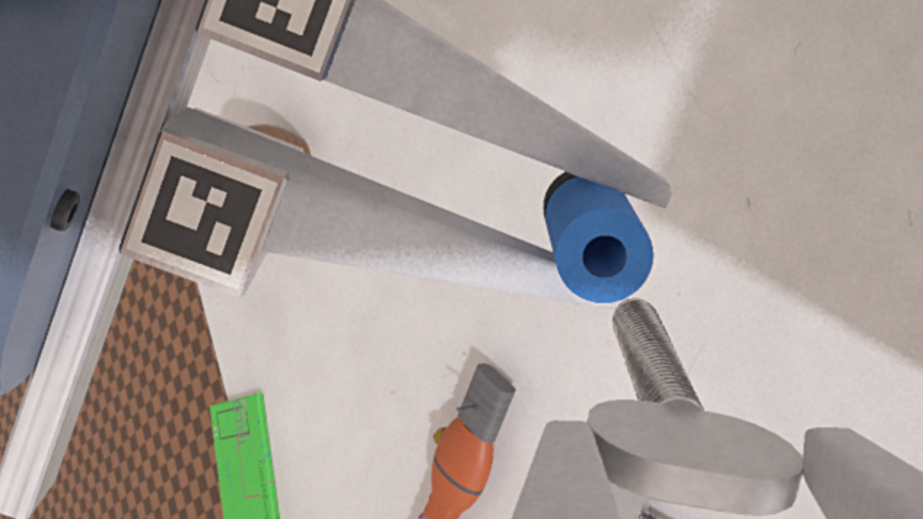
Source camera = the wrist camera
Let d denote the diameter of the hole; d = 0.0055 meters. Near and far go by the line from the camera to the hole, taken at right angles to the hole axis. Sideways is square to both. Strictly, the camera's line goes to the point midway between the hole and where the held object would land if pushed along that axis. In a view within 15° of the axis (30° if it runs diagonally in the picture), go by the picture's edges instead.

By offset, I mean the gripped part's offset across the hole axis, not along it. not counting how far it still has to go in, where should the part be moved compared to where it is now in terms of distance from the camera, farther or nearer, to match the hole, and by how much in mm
nearer, 1 mm
